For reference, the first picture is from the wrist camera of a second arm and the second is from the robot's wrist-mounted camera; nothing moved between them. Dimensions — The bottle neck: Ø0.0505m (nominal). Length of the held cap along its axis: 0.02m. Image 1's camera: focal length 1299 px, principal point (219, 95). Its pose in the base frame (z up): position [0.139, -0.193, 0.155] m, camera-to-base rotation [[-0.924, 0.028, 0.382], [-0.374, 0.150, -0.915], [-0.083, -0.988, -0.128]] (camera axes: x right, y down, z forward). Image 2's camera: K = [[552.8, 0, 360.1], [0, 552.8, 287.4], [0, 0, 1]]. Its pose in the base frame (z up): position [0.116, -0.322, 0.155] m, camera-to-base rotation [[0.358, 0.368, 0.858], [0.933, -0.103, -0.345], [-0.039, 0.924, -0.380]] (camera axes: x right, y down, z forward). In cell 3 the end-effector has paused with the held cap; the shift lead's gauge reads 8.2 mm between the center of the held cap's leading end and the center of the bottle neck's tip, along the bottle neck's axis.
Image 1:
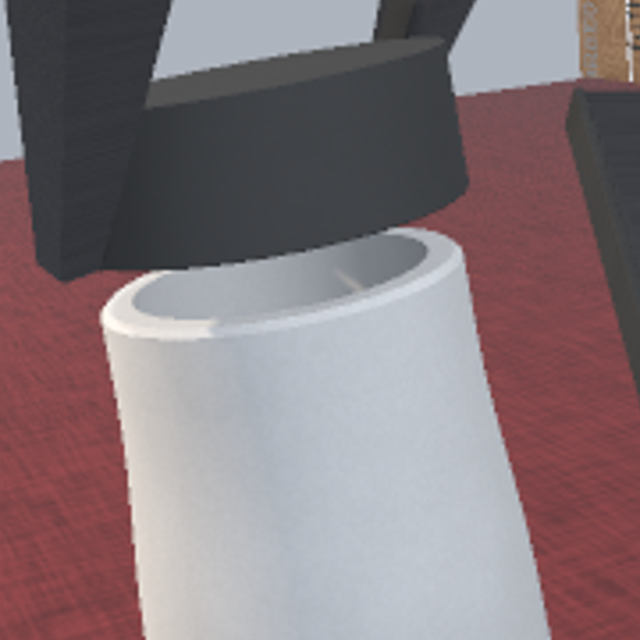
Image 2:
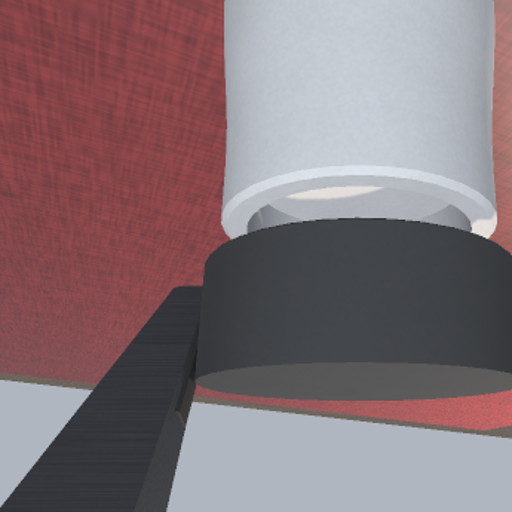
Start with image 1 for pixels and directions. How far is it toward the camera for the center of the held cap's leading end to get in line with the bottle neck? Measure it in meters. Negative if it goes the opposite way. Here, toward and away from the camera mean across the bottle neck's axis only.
-0.0004
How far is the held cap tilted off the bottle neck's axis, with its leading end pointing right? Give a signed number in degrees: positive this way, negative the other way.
0
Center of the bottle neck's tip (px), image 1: (279, 272)
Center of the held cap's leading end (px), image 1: (269, 215)
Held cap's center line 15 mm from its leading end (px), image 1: (249, 108)
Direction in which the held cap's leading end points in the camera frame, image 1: [0.18, 0.98, 0.08]
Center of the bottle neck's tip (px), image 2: (359, 237)
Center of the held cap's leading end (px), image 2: (360, 278)
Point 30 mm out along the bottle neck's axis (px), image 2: (359, 400)
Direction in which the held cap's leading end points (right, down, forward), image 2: [0.00, -0.96, 0.28]
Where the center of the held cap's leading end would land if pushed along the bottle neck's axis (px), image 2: (360, 236)
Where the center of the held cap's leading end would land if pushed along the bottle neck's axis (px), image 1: (279, 273)
